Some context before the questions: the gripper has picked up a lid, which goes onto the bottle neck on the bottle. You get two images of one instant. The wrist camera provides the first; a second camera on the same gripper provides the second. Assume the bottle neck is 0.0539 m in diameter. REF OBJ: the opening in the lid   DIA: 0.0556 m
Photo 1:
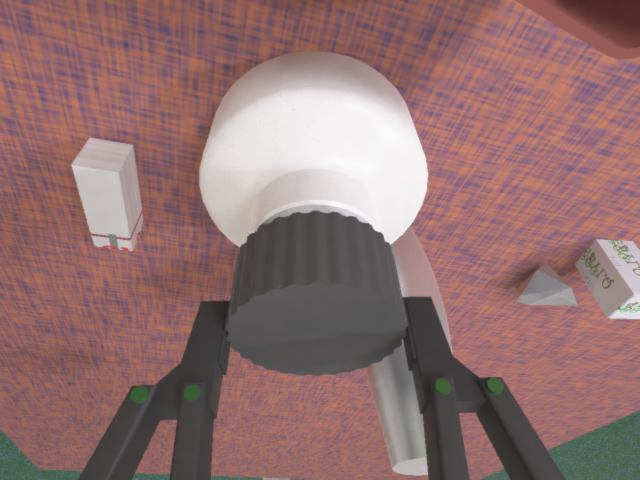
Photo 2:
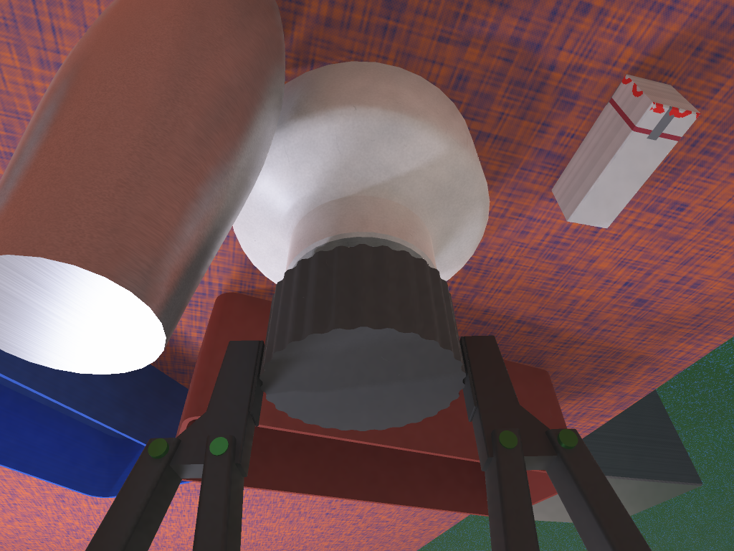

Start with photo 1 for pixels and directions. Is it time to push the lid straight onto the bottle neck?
Yes. It's lined up and straight, so push it straight on.
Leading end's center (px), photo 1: (315, 268)
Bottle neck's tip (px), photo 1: (315, 253)
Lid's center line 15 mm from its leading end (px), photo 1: (316, 300)
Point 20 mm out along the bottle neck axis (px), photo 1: (316, 294)
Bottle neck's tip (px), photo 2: (361, 291)
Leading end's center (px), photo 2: (362, 308)
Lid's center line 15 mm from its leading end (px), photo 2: (362, 346)
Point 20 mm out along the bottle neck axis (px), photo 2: (362, 339)
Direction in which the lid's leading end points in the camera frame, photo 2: [-0.02, -0.73, 0.68]
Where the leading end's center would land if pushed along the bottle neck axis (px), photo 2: (361, 291)
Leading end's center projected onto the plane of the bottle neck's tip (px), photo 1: (315, 253)

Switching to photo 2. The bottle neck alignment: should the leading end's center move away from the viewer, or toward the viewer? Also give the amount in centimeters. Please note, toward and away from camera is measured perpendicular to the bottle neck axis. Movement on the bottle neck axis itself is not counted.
0.00 cm
